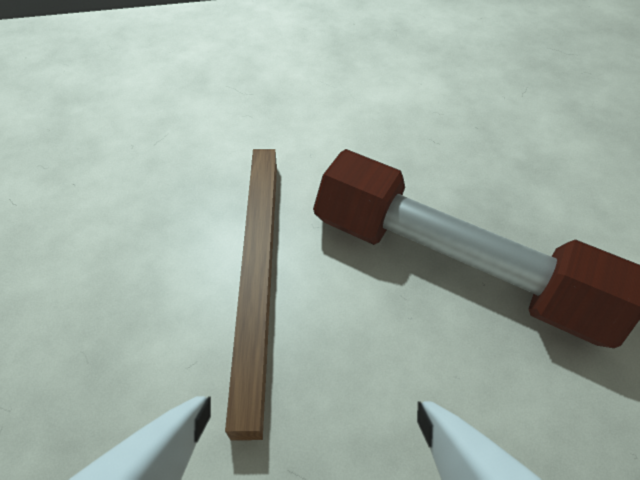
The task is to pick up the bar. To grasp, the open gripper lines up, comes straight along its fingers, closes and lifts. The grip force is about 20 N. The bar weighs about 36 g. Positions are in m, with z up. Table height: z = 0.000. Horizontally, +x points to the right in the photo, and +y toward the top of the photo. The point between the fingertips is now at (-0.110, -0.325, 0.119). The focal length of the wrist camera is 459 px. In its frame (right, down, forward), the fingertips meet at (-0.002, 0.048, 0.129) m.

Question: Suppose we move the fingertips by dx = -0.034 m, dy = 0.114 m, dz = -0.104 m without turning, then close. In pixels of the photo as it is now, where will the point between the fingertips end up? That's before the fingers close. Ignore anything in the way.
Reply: (258, 266)

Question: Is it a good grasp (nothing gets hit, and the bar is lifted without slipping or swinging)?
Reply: Yes.

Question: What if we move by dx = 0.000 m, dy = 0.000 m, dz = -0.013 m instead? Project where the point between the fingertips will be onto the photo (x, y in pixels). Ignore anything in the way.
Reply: (313, 421)
